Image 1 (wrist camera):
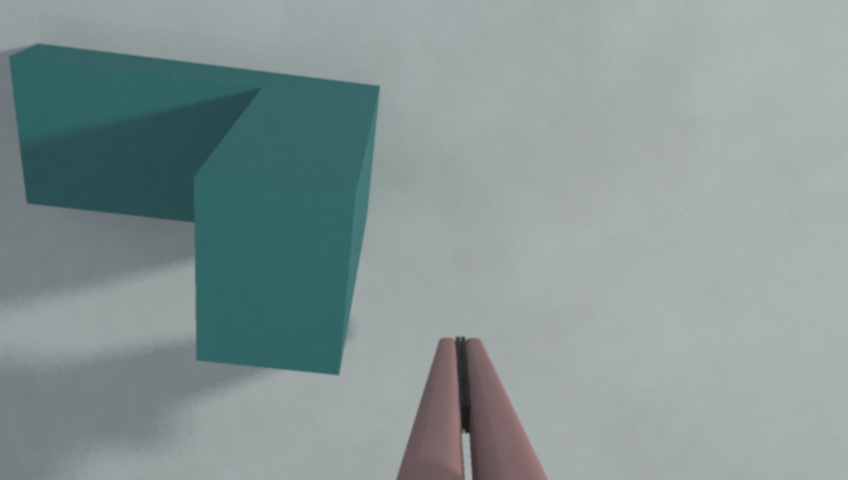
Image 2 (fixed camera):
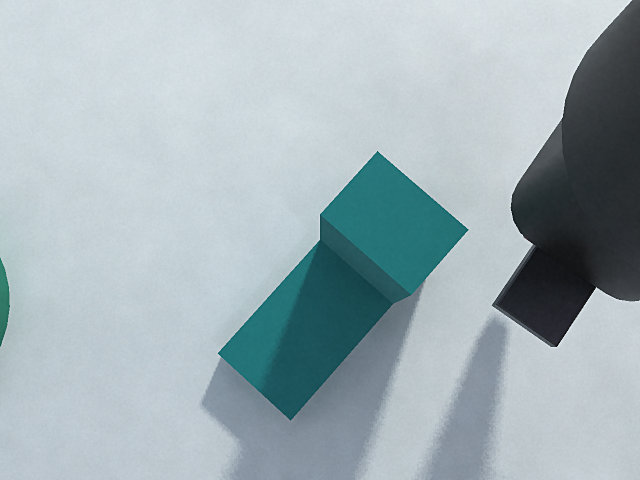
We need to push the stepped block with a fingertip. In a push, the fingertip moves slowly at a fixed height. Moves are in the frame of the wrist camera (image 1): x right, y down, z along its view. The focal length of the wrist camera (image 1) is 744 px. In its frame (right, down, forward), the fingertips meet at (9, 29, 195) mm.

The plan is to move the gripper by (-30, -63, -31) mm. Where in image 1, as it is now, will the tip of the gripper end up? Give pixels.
(330, 85)

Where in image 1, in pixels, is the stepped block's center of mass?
(251, 181)

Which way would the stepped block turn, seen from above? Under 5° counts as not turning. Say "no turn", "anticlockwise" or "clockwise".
anticlockwise

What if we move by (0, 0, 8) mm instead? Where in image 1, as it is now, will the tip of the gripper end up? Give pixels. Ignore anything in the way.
(458, 344)
